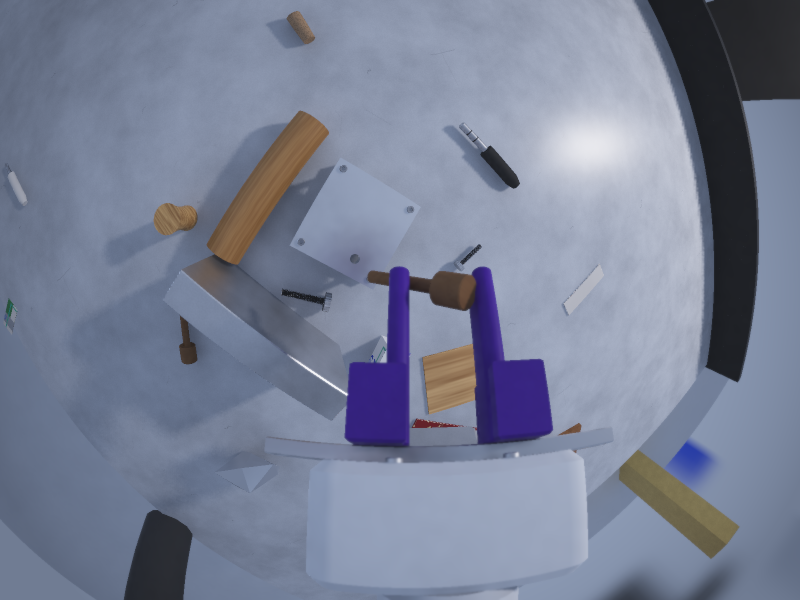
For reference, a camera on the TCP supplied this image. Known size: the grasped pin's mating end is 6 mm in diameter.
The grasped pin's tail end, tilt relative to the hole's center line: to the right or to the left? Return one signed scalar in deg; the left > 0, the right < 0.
-32
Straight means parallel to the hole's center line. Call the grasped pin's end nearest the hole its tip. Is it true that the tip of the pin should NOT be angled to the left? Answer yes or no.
yes
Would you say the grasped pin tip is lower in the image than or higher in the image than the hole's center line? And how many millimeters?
1 mm lower
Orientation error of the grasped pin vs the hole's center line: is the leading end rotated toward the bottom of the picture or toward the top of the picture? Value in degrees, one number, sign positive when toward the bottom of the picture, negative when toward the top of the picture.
+1
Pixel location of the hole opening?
(354, 258)
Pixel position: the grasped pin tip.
(371, 276)
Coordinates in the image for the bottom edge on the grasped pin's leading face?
(371, 281)
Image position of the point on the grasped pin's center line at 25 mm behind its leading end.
(410, 283)
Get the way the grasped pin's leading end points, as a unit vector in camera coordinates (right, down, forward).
[-0.74, -0.15, 0.66]
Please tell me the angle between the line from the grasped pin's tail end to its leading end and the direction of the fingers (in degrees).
62
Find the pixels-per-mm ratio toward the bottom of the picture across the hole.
1.5
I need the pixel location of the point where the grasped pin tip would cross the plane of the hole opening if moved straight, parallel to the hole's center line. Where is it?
(354, 259)
